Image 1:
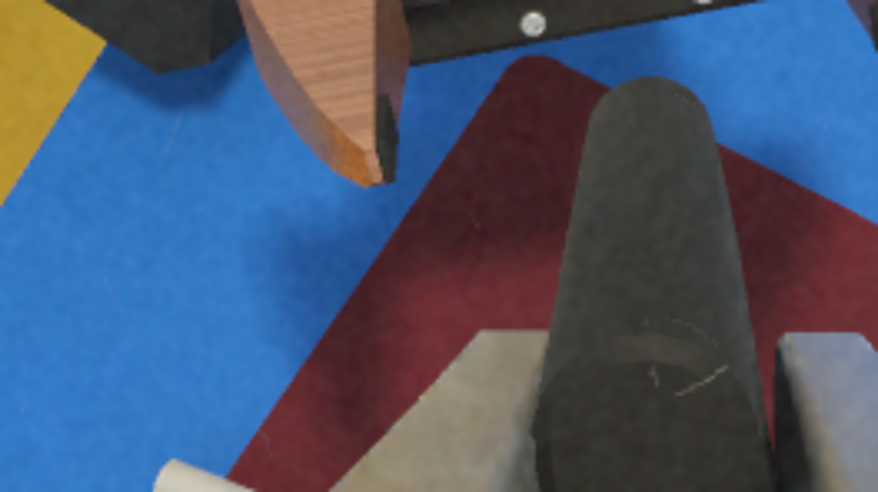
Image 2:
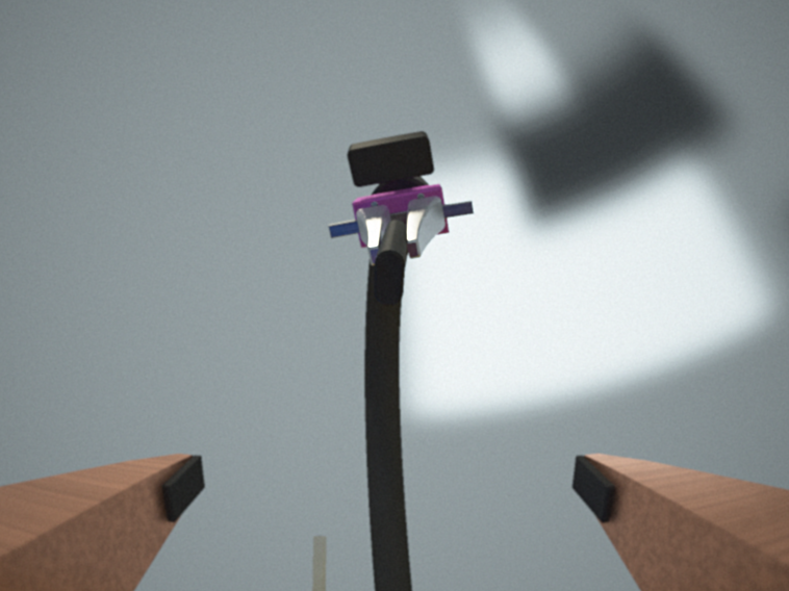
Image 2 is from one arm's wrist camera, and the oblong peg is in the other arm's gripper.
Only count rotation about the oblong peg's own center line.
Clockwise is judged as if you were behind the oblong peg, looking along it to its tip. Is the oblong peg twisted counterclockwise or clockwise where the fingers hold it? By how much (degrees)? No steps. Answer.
counterclockwise, 12.5°

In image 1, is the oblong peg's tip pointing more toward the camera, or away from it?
away

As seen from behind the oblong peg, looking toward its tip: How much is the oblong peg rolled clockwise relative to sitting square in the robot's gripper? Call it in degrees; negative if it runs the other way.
-12.5

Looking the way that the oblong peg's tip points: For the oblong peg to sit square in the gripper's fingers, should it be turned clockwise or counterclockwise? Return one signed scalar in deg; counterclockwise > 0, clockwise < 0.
-12.5
